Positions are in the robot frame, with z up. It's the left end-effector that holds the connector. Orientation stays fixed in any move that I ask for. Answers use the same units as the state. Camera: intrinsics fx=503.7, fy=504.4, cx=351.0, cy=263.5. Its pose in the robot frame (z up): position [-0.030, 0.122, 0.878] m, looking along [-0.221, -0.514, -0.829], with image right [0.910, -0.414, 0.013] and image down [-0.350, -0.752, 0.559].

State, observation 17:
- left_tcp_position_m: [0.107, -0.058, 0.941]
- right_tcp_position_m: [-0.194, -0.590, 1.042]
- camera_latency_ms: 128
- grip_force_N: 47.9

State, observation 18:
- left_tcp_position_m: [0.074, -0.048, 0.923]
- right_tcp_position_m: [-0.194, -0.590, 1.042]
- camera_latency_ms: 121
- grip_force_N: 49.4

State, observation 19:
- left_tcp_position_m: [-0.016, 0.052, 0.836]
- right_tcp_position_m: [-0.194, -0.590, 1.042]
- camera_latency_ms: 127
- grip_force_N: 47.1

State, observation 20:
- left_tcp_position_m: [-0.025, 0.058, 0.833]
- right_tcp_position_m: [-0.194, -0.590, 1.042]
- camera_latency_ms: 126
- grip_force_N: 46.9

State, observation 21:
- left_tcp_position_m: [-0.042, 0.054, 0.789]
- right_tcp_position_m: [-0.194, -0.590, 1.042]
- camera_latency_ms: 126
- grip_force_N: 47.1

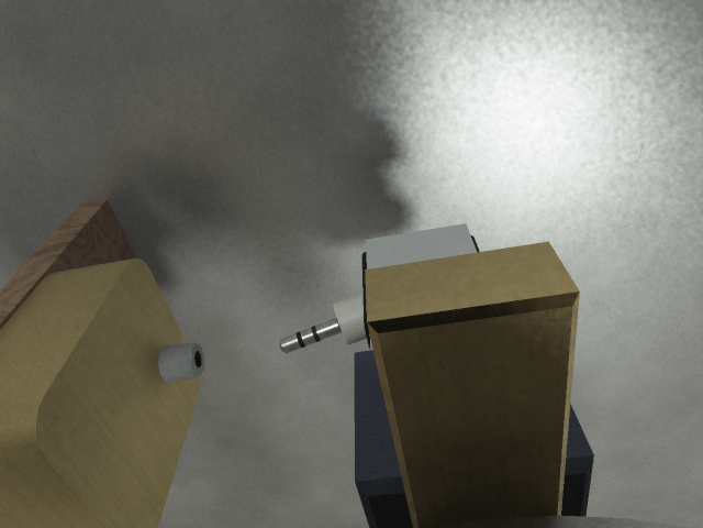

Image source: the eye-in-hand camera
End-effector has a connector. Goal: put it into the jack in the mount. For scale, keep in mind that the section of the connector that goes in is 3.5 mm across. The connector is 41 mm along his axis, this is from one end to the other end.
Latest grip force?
47.1 N
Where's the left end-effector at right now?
[-0.042, 0.054, 0.789]
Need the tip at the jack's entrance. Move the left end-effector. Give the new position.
[-0.060, 0.059, 0.789]
